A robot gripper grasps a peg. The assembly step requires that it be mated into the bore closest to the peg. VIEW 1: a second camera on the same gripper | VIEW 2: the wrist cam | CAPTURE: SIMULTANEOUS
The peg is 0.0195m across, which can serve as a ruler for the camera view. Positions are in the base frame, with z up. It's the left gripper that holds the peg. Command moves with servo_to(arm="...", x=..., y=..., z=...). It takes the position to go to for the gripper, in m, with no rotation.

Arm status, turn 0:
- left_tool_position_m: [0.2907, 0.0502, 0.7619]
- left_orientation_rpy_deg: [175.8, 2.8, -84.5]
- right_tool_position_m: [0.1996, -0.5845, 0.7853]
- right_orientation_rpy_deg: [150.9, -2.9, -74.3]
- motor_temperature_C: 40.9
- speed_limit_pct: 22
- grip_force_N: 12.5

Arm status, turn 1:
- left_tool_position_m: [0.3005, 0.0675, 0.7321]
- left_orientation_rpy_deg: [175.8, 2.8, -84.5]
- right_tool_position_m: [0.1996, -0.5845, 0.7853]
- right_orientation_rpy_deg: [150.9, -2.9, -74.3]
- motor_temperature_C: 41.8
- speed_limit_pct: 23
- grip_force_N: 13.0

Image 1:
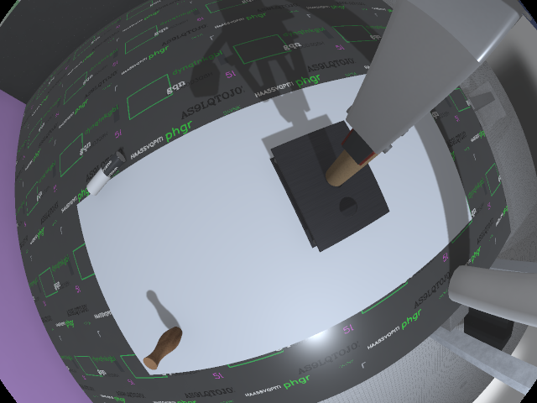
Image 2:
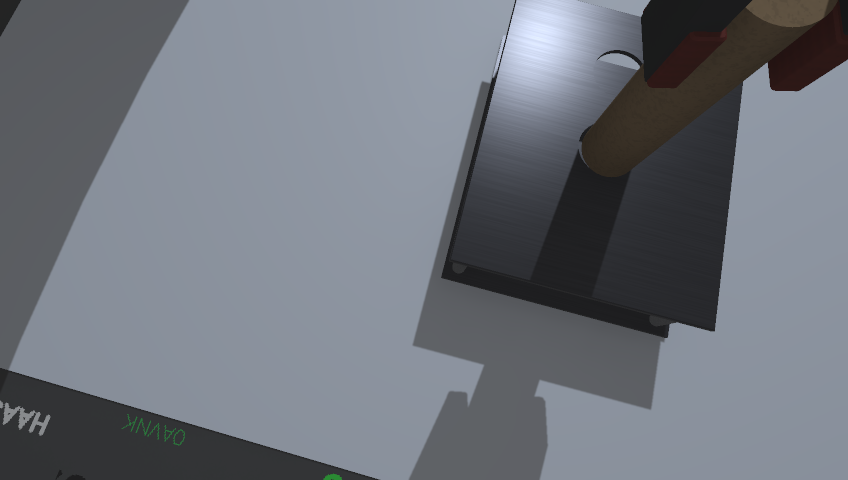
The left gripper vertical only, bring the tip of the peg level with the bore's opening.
servo_to(arm="left", x=0.3005, y=0.0675, z=0.7291)
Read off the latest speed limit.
23%
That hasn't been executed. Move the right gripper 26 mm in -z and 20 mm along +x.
servo_to(arm="right", x=0.2196, y=-0.5845, z=0.7593)
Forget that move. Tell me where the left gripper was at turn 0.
[0.2907, 0.0502, 0.7619]
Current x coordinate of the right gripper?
0.1996 m
